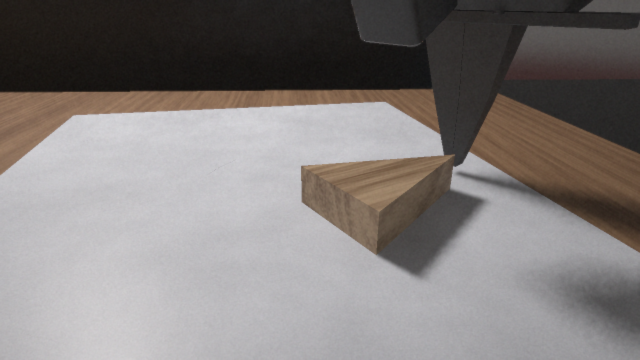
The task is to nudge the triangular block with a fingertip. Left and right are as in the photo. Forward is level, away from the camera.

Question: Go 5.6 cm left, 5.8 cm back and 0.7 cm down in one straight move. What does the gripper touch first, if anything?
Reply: The triangular block
